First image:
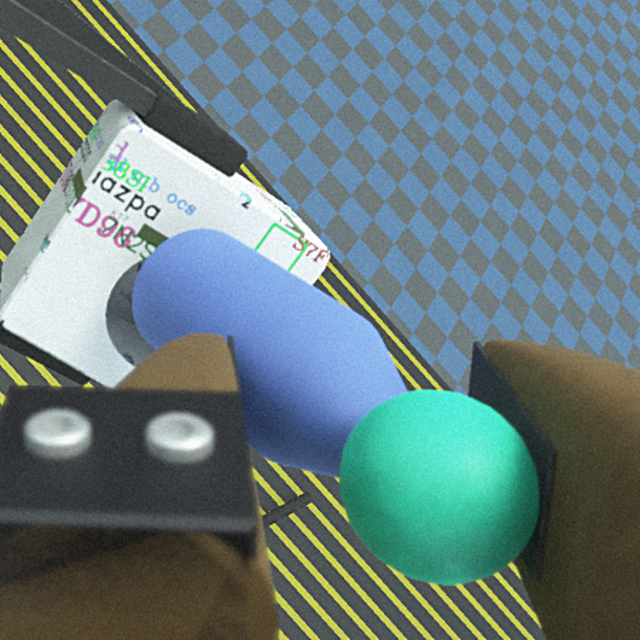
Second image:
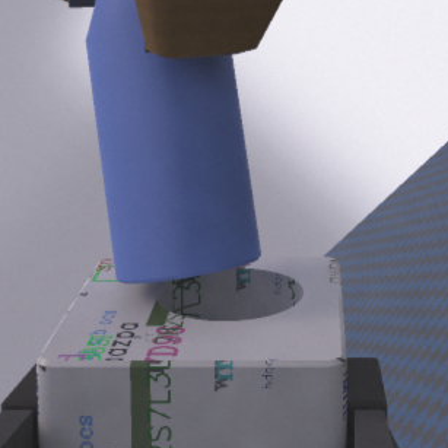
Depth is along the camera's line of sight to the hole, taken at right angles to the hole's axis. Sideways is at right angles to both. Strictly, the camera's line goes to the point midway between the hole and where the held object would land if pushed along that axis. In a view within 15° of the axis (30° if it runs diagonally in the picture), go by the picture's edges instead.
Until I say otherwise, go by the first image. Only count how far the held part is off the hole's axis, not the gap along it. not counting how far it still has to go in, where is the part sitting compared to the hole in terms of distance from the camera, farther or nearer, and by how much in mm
nearer, 3.5 mm

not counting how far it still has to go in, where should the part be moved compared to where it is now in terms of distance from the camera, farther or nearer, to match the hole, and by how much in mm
farther, 3.5 mm

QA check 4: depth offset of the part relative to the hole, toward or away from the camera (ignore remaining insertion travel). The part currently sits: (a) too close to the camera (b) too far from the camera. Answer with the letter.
a

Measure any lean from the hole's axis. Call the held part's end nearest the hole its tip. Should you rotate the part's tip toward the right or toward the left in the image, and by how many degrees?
Toward the right, 14.3°

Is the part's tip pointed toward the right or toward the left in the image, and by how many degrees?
Toward the left, 14.3°

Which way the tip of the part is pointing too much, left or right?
It points too much to the left.

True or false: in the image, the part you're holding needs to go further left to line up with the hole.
True

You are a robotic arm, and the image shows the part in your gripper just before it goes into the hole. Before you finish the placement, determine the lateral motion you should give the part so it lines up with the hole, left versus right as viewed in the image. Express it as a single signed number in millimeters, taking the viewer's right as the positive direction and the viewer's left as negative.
-4.3 mm

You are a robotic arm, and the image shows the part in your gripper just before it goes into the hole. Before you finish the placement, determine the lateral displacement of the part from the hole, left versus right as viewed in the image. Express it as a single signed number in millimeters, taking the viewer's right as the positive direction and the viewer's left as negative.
+4.3 mm
